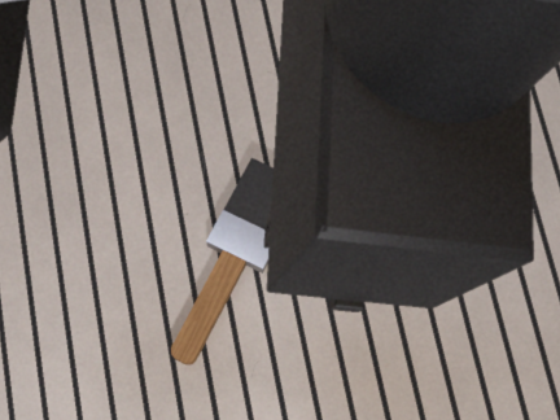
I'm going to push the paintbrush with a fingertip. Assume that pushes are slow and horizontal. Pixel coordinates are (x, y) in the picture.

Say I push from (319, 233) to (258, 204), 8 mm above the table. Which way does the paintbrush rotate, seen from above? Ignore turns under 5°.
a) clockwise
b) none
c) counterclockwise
c
